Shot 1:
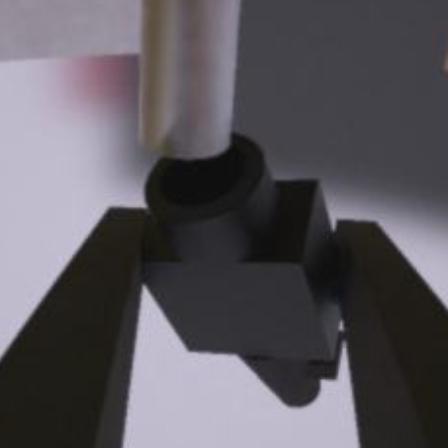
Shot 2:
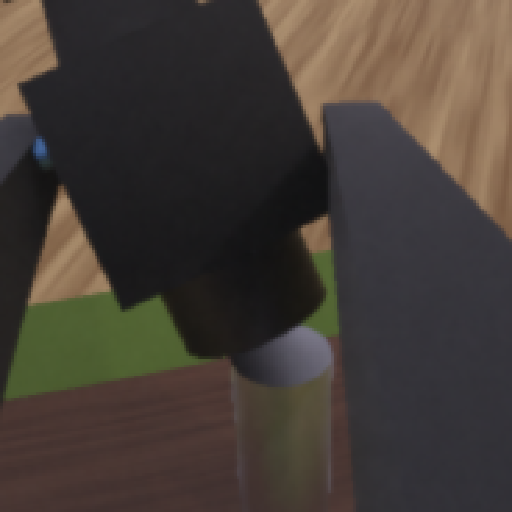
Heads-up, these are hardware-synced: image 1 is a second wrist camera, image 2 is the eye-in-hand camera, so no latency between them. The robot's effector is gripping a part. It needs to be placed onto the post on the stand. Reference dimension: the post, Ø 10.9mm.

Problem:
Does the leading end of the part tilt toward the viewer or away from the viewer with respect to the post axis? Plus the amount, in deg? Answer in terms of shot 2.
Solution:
Toward, 16.9 degrees
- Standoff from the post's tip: 4.4 mm
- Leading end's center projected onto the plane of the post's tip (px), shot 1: (204, 140)
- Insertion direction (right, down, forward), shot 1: [0.05, -0.83, -0.55]
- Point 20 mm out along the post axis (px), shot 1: (178, 276)
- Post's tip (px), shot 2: (280, 354)
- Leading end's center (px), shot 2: (256, 321)
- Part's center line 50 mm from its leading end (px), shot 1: (292, 372)
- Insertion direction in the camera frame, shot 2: [0.02, 0.89, 0.45]
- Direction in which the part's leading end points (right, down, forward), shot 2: [0.39, 0.91, 0.17]

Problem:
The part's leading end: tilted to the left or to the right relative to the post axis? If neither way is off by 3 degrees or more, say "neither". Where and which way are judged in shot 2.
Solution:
Right
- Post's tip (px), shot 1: (184, 139)
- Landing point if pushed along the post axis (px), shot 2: (258, 354)
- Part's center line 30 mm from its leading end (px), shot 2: (137, 54)
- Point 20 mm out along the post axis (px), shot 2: (275, 189)
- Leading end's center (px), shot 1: (202, 173)

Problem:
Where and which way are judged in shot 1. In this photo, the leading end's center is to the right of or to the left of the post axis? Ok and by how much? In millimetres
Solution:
Right, 2.4 mm

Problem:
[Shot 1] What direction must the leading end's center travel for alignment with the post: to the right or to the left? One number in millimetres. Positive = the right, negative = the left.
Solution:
-2.4

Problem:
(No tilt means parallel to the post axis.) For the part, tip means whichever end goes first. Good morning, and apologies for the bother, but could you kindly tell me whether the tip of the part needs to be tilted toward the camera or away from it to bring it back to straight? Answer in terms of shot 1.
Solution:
Away
